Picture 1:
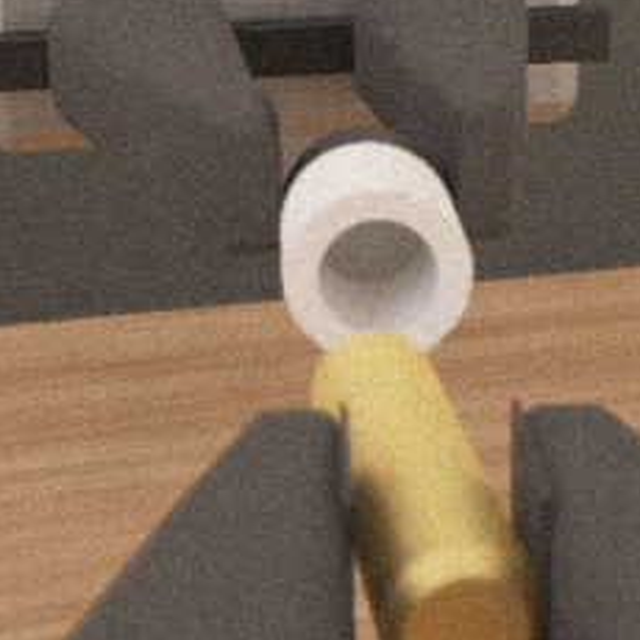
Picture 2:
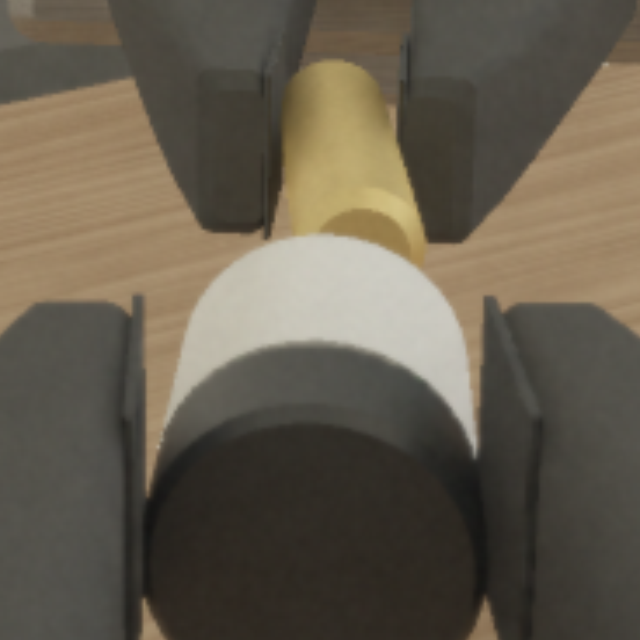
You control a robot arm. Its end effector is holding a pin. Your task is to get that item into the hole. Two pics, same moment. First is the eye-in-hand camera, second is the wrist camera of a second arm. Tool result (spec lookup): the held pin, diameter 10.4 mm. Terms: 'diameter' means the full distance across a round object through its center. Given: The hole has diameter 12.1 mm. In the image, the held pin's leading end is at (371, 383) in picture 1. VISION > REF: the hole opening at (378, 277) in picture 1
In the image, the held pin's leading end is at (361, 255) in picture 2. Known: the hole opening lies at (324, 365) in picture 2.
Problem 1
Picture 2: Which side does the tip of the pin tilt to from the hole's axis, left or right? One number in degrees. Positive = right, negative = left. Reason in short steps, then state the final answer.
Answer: Tip at (361, 255)
30 mm back along its center line: (336, 132)
If it were straight, that would be at (363, 134)
The difference has a component of 27.4 px left
At about 10.68 px/mm, that's 27.4 / 10.68 = 2.6 mm
Its back end leans asin(2.6 / 30) = 5° that way, so its tip points right
Answer: 5
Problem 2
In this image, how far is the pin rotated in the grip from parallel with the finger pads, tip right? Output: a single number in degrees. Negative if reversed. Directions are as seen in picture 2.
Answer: 7
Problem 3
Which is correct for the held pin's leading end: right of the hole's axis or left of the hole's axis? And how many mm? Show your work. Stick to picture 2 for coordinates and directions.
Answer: Tip at (361, 255), hole at (324, 365)
Gap along the axis ≈ 22.7 mm
Pushed straight in, it lands at (358, 384)
Its miss has a component of 34.9 px right
Scale that way ≈ 15.08 px/mm
Offset = 34.9 / 15.08 = 2.3 mm
Answer: 2.3 mm right
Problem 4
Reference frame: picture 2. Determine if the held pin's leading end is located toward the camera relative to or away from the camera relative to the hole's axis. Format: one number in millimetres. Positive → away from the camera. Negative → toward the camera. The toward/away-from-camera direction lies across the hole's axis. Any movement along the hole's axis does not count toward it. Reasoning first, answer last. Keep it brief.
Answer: Picture 2: tip at (361, 255), hole at (324, 365)
Picture 1: tip at (371, 383), hole at (378, 277)
Let g be the gap along the axis, d the offset away from picture 2's camera, and s the offset to the right in picture 2
s ≈ 2.3 mm
In picture 2 it looks 8.7 mm out along the axis: 0.43 g - 0.9 d + 0.02 s = 8.7
In picture 1 it looks 8.6 mm out along the axis: 0.34 g + 0.93 d - 0.15 s = 8.6
Solving: g = 22.8 mm, d = 1.3 mm
Answer: 1.3
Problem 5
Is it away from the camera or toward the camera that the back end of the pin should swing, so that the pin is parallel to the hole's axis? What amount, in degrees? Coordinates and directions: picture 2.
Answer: 0°
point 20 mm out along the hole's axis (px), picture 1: (395, 356)
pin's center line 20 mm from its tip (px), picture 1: (413, 495)
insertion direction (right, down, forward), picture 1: [-0.03, -0.23, 0.97]
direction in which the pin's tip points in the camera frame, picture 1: [-0.11, -0.22, 0.97]
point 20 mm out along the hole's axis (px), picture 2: (331, 252)
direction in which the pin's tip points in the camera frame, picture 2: [-0.01, 0.24, -0.97]
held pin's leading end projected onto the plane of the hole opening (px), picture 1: (355, 290)
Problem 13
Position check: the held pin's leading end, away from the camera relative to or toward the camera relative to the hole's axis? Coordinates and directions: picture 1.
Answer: away
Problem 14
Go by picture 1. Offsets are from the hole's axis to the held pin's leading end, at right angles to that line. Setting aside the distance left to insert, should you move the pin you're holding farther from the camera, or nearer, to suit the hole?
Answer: Nearer
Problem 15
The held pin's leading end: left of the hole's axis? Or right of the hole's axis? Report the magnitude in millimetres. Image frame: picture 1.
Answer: 2.5 mm left
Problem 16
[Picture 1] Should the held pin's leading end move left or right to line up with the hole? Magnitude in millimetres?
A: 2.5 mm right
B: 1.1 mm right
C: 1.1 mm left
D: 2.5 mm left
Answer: A
